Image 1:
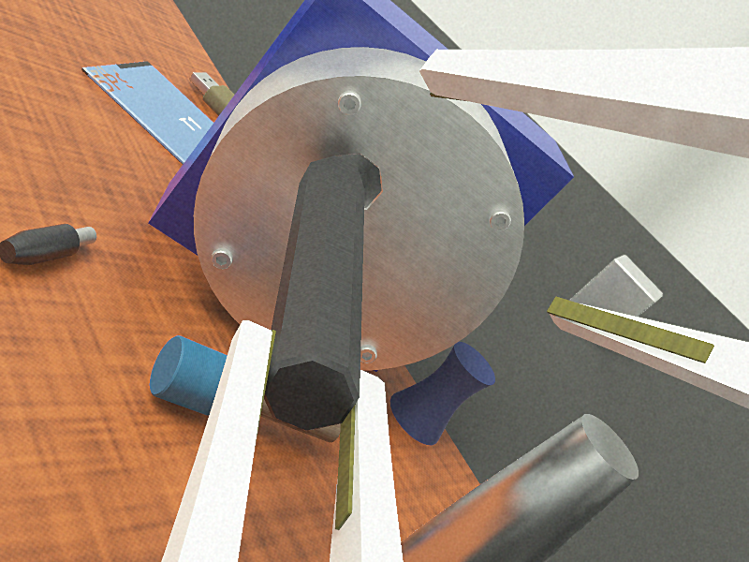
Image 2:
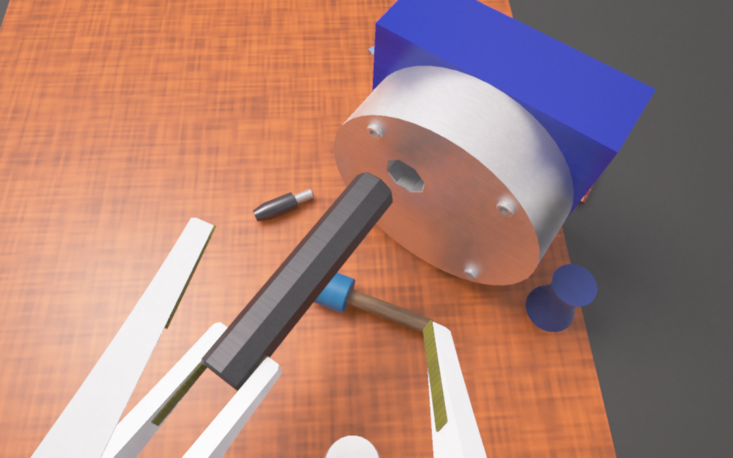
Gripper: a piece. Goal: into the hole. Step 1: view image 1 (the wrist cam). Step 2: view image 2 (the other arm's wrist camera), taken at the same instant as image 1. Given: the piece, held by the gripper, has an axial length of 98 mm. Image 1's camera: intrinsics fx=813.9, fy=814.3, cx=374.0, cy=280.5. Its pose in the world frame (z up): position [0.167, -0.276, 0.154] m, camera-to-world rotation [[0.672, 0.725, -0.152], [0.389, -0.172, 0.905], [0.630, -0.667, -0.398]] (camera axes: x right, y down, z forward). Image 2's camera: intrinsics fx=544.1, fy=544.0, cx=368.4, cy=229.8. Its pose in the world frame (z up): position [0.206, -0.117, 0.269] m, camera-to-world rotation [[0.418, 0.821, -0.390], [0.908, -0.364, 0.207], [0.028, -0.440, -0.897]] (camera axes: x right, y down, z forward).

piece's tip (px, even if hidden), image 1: (332, 184)
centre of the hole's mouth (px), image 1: (351, 183)
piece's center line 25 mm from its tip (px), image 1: (328, 223)
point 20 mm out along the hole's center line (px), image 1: (349, 211)
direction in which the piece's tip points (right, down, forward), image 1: [0.00, -0.51, 0.86]
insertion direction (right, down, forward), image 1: [0.00, -0.51, 0.86]
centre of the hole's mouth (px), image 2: (404, 176)
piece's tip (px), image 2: (376, 186)
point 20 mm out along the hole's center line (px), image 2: (378, 209)
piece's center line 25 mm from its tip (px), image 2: (341, 229)
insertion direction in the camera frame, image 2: [0.58, -0.73, 0.37]
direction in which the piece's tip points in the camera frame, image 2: [0.58, -0.73, 0.37]
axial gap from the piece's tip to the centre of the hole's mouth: 11.6 mm
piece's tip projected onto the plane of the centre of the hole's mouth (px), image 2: (391, 168)
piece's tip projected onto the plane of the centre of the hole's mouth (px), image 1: (333, 169)

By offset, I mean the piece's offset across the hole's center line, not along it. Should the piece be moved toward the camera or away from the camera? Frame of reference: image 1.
away from the camera

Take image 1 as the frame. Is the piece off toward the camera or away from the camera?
toward the camera

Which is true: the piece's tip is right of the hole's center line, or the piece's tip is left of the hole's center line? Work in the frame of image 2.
left

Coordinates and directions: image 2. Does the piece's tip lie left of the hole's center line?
yes
